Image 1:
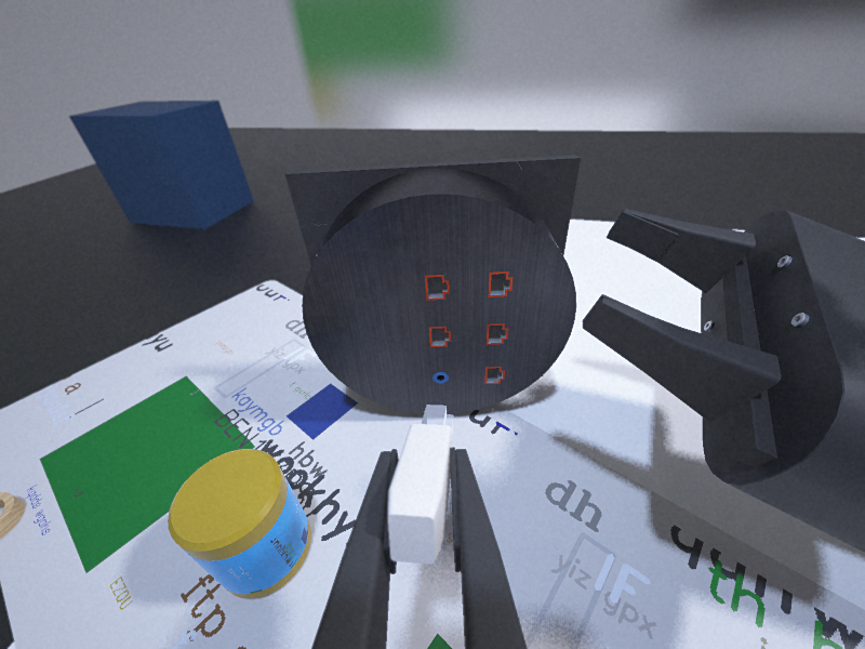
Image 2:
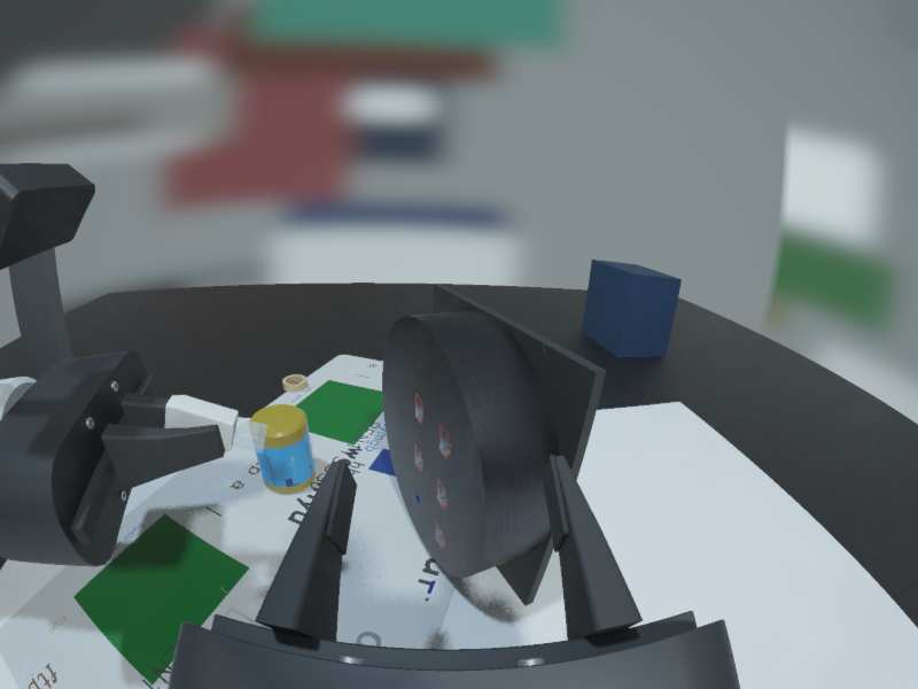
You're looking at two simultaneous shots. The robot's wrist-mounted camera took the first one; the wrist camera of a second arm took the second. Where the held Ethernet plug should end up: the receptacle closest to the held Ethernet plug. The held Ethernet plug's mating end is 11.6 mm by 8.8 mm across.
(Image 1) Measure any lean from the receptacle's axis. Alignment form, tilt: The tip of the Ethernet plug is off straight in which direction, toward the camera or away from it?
The tip is off straight by 21° away from the camera.

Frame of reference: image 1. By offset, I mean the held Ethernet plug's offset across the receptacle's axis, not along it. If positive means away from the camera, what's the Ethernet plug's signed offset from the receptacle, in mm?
+3.7 mm

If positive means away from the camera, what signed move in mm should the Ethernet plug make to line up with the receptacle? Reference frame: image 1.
-3.7 mm

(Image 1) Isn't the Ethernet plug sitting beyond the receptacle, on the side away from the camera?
Yes

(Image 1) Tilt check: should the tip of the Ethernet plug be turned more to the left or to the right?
left

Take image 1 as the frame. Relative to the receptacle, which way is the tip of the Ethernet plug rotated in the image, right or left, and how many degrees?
Right, 7 degrees
